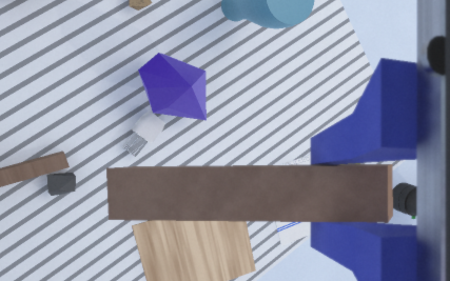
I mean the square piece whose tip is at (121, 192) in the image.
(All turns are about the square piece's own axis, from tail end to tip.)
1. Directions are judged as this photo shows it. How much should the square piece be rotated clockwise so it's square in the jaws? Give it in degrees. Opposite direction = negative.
4
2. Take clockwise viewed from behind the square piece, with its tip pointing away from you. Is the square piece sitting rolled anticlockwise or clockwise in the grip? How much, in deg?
4 degrees anticlockwise
